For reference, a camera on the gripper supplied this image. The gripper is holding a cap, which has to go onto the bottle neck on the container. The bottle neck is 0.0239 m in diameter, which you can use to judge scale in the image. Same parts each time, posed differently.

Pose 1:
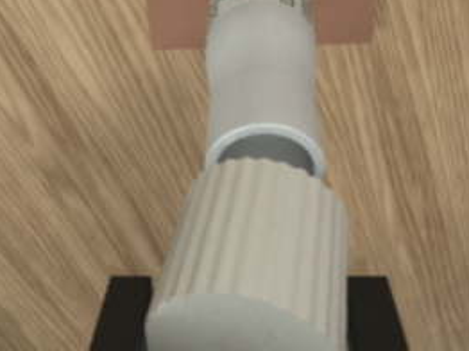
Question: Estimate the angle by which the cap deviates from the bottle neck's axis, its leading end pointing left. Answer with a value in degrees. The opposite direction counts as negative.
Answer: -10
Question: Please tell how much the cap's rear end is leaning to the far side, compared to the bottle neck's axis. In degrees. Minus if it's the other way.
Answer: 0
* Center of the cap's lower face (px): (265,218)
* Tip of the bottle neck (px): (264,170)

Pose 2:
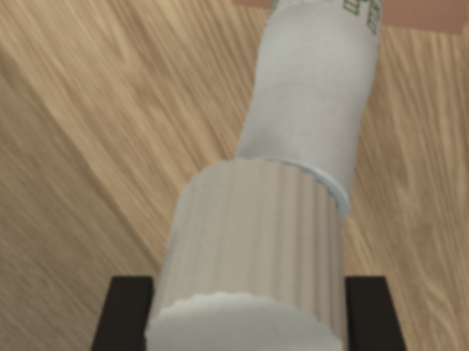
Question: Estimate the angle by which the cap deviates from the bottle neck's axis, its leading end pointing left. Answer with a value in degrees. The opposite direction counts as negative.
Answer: 8
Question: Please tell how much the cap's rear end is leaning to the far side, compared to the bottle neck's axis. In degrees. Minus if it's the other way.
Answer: -11
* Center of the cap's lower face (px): (258,218)
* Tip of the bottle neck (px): (287,196)

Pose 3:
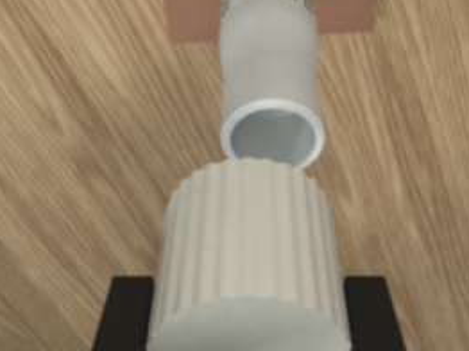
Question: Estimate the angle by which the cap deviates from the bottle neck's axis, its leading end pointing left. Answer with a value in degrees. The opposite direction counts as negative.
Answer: 0
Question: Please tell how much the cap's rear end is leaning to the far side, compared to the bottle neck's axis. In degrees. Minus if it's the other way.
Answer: 0
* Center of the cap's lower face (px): (248,217)
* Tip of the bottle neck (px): (272,140)

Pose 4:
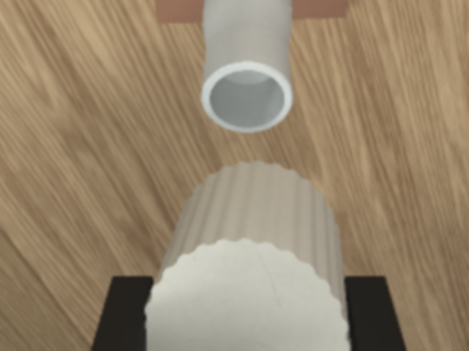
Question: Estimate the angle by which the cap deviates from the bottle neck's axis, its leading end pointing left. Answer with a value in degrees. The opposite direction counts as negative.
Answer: -6
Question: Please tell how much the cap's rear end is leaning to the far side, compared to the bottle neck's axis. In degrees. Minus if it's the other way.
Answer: -22
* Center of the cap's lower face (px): (258,239)
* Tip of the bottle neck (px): (247,99)

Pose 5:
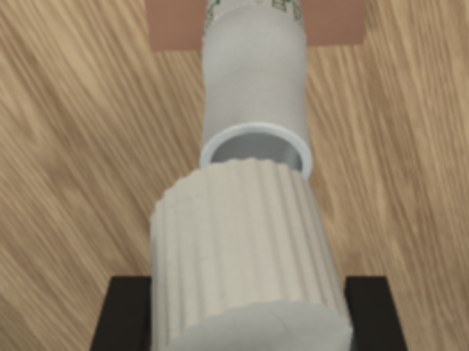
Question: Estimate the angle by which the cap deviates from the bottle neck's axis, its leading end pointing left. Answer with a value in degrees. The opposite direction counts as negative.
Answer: 9
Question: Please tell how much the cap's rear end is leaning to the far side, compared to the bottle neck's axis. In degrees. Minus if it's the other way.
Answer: 3
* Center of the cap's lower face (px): (234,215)
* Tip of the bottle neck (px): (256,166)

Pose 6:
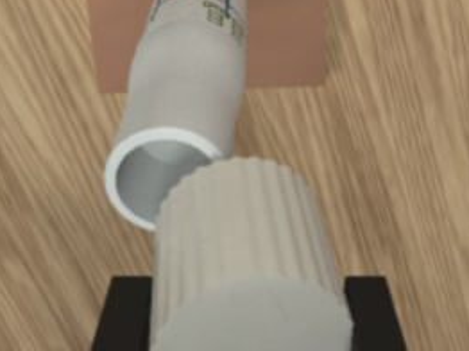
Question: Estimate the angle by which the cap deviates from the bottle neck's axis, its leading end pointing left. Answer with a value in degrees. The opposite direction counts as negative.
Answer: 7
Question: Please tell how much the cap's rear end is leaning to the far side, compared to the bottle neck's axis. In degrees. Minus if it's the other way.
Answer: 1
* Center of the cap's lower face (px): (237,224)
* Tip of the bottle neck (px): (167,183)

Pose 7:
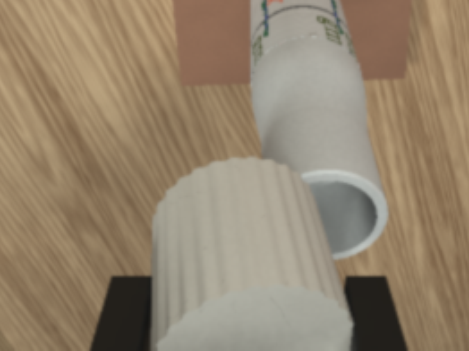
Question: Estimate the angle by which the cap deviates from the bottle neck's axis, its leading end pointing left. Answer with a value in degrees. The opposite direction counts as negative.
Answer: 8
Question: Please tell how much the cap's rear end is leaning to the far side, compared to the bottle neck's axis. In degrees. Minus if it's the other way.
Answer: 1
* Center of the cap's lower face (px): (235,220)
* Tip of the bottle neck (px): (326,218)

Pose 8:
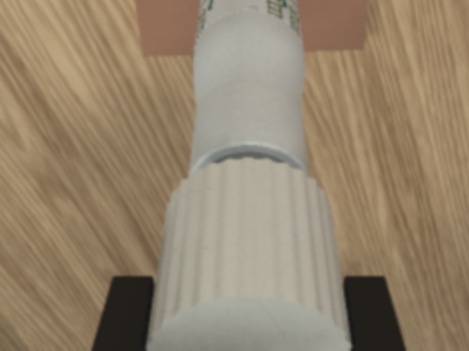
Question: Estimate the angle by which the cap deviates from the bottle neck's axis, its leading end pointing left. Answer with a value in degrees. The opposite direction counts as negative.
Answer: 0
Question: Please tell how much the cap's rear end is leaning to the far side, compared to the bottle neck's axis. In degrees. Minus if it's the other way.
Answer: 0
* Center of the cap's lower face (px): (248,217)
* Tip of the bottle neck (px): (248,188)
